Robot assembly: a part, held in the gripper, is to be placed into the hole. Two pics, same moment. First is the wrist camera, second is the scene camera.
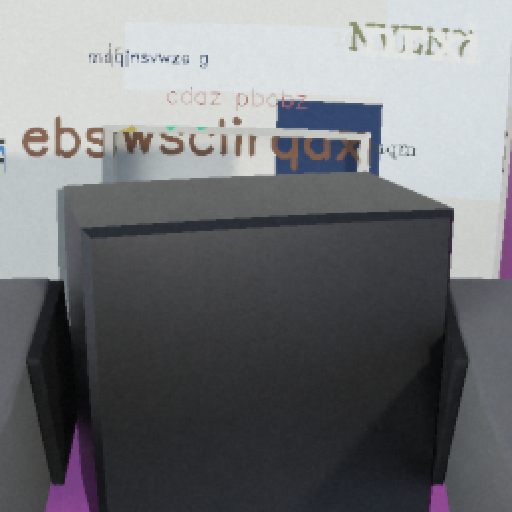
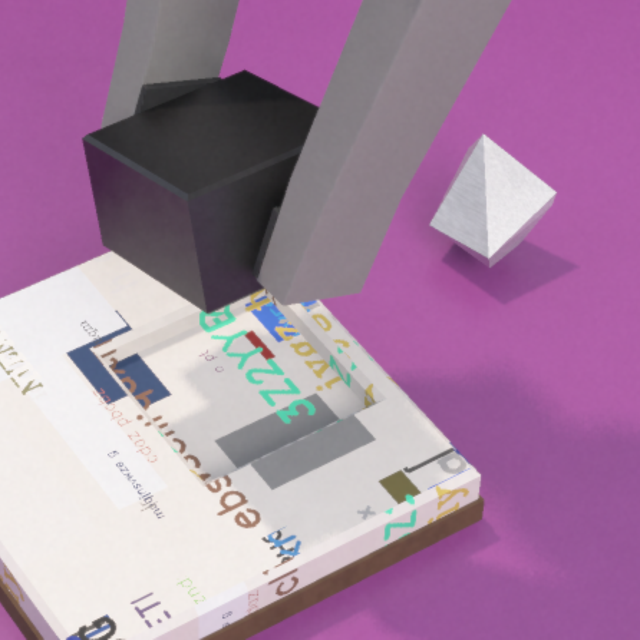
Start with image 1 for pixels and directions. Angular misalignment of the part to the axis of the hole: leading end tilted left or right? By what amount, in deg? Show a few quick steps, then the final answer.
Leading end at [220, 323]
20 mm back along its center line: [259, 374]
If it were straight, that would be at [208, 373]
The difference has a component of 50.2 px right
At about 8.16 px/mm, that's 50.2 / 8.16 = 6.2 mm
Its rear end leans asin(6.2 / 20) = 18° that way, so its leading end points left
Answer: 18° left
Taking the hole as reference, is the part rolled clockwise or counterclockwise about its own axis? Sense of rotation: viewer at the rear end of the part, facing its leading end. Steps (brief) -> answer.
Across its leading end, its midline runs from [77, 335] to [353, 311]
Matched to the hole, that would run from [77, 331] to [353, 315]
So it's rolled about 2° counterclockwise
Answer: Counterclockwise
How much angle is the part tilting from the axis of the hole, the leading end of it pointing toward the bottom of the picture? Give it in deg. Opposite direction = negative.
-1
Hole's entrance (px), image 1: [232, 258]
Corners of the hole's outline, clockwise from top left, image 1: [111, 133], [362, 141], [347, 377], [113, 367]
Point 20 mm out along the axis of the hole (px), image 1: [225, 286]
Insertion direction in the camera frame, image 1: [0.04, -0.29, 0.95]
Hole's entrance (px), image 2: [236, 373]
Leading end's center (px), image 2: [237, 245]
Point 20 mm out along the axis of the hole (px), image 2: [237, 312]
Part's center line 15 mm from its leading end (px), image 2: [227, 184]
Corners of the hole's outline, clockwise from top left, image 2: [99, 350], [266, 276], [376, 397], [205, 478]
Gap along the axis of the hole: 40.4 mm
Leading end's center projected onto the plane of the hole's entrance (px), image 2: [234, 371]
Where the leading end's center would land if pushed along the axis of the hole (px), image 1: [235, 257]
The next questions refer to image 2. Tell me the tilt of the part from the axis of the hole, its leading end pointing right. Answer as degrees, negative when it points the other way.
9
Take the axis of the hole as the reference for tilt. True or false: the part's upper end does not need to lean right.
false
